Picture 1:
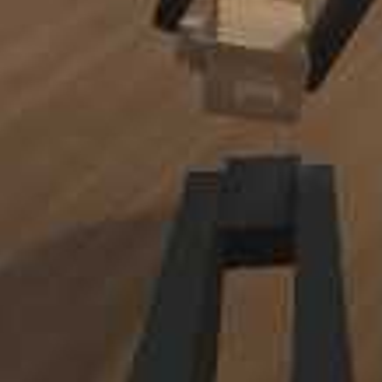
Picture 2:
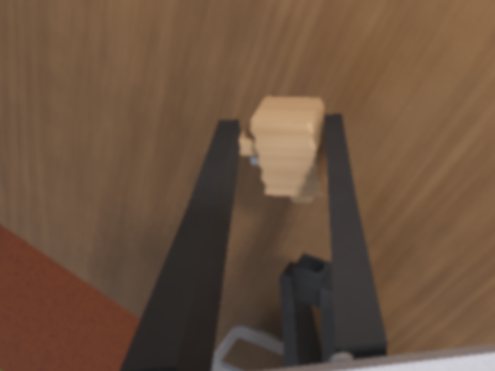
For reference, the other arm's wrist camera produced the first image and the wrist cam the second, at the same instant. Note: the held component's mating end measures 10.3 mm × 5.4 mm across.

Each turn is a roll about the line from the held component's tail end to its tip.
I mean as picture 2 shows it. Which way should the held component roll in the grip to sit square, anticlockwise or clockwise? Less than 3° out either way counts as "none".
Anticlockwise
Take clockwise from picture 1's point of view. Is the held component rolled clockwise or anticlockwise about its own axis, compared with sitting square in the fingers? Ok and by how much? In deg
14° anticlockwise
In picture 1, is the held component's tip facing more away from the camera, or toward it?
Toward
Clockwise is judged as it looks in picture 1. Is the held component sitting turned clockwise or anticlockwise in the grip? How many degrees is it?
14° anticlockwise
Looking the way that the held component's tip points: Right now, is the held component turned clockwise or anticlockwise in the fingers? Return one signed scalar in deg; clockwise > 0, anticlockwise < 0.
14
